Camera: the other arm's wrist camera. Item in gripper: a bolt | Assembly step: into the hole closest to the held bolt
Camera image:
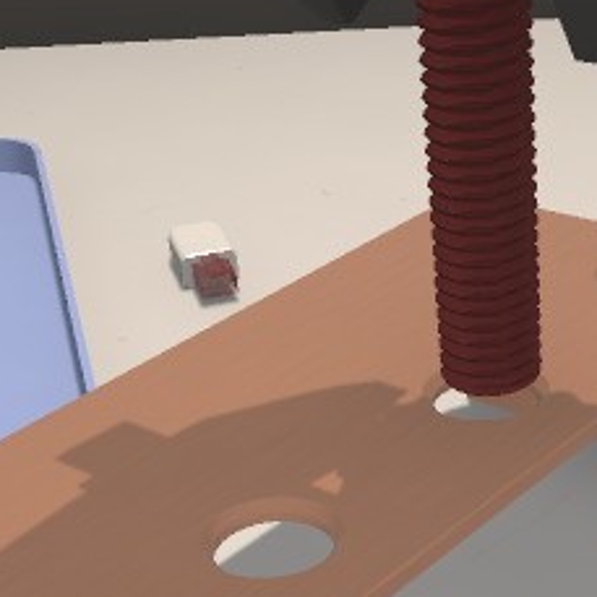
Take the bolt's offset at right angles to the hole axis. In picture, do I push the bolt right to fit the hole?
No

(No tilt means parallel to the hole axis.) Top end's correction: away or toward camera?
away

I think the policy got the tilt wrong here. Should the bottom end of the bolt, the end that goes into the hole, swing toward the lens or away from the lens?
toward

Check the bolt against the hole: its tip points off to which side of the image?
Right

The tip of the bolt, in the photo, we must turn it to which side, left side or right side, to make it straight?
left

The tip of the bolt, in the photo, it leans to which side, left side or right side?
right
